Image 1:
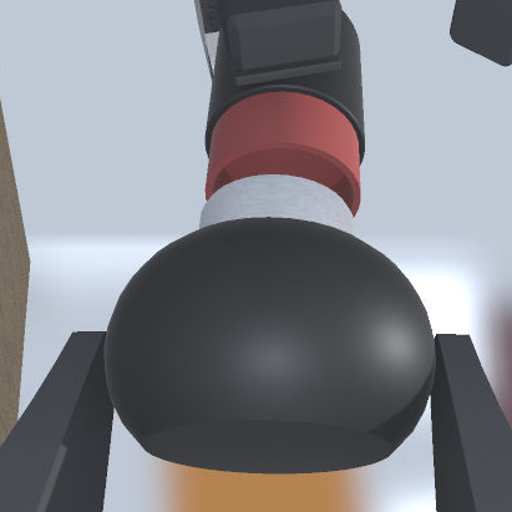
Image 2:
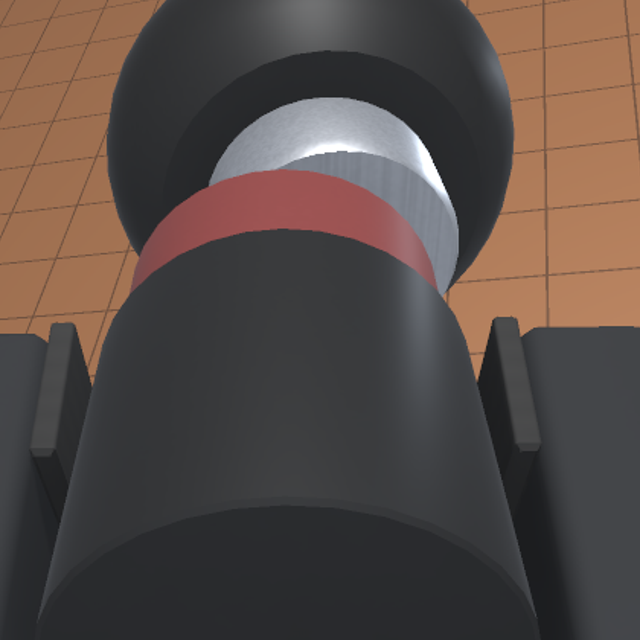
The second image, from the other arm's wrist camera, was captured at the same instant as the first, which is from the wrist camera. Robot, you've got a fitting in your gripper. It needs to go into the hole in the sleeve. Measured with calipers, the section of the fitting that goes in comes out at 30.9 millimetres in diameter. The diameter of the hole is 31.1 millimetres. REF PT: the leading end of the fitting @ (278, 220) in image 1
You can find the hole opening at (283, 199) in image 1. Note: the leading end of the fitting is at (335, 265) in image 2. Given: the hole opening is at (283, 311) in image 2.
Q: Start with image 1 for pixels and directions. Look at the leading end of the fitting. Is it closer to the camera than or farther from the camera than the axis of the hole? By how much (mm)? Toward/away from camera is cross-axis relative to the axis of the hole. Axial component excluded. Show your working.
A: Image 1: leading end at (278, 220), hole at (283, 199)
Image 2: leading end at (335, 265), hole at (283, 311)
Let g be the gap along the axis, d the offset away from image 1's camera, and s the offset to the right in image 1
s ≈ -1.0 mm
In image 1 it looks 4.1 mm out along the axis: 0.76 g + 0.64 d = 4.1
In image 2 it looks 6.3 mm across the axis (right is positive): -1.0 d - 0.07 s = 6.3
Solving: g = 10.6 mm, d = -6.2 mm
Answer: Closer, 6.2 mm
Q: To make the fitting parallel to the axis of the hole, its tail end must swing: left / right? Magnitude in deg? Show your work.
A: Leading end at (278, 220)
30 mm back along its center line: (272, 359)
If it were straight, that would be at (272, 353)
The difference has a component of 0.9 px right
At about 5.59 px/mm, that's 0.9 / 5.59 = 0.2 mm
Its tail end leans asin(0.2 / 30) = 0° that way
Answer: 0 degrees
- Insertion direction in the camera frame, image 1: [0.01, -0.87, 0.50]
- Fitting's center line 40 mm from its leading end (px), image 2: (302, 129)
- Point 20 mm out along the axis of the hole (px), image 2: (283, 224)
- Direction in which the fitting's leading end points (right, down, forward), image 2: [0.08, 0.64, -0.76]
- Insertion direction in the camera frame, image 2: [0.00, 0.65, -0.76]
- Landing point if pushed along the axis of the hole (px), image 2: (339, 314)
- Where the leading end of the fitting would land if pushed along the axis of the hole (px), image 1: (279, 180)
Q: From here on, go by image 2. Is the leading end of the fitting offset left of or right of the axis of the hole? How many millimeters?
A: Right, 6.2 mm
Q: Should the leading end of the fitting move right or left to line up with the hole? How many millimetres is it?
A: Left, 6.2 mm
